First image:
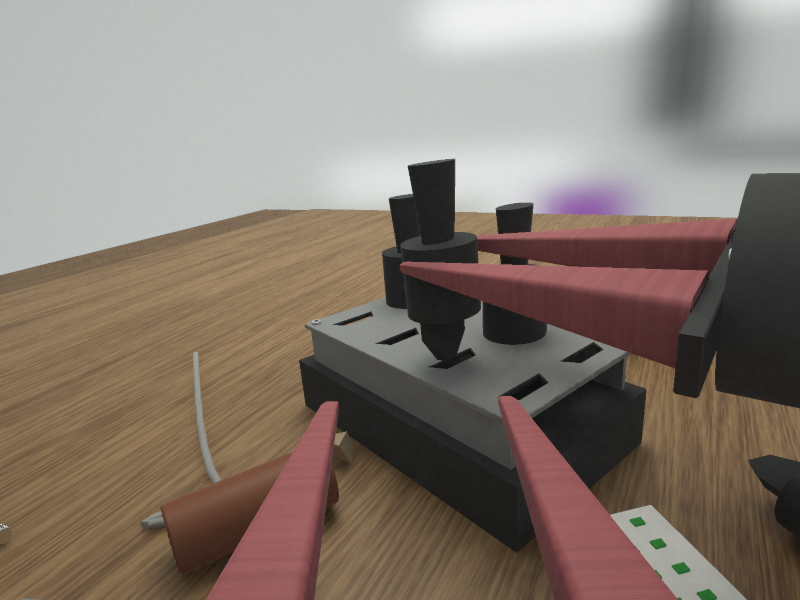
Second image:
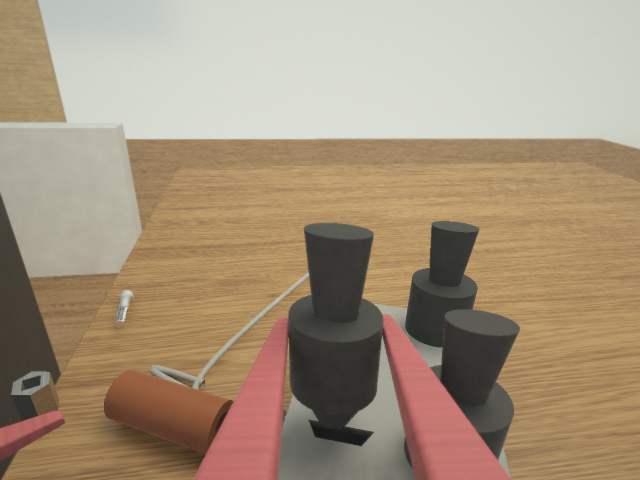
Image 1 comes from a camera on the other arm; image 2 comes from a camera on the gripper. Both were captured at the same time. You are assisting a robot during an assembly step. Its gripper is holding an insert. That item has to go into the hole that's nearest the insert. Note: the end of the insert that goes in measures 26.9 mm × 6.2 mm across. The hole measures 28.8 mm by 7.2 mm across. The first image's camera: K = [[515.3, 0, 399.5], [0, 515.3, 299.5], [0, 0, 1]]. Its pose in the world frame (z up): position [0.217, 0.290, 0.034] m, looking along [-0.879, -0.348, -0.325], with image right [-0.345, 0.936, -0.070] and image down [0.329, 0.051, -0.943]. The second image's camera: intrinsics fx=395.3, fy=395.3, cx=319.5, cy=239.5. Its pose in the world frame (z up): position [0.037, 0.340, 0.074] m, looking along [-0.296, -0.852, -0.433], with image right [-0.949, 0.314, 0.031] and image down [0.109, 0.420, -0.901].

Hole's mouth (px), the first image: (455, 359)
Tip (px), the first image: (448, 356)
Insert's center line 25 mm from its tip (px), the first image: (444, 310)
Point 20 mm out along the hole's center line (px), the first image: (454, 323)
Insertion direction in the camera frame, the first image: [0.07, 0.94, 0.33]
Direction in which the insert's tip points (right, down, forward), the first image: [0.11, 0.94, 0.32]
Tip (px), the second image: (331, 425)
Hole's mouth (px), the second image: (339, 433)
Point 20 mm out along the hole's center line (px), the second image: (341, 401)
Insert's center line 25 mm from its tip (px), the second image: (333, 383)
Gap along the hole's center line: 2.6 mm
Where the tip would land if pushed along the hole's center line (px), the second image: (331, 429)
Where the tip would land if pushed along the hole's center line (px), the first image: (448, 361)

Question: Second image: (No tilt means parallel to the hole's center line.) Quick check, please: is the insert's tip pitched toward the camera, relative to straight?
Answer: Yes

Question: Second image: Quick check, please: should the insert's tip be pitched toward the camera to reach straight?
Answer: No

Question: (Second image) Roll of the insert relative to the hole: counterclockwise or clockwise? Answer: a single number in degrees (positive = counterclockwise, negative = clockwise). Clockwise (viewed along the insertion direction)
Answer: -3

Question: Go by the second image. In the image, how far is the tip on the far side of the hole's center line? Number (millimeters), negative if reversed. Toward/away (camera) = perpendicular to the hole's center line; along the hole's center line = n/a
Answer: 1.8
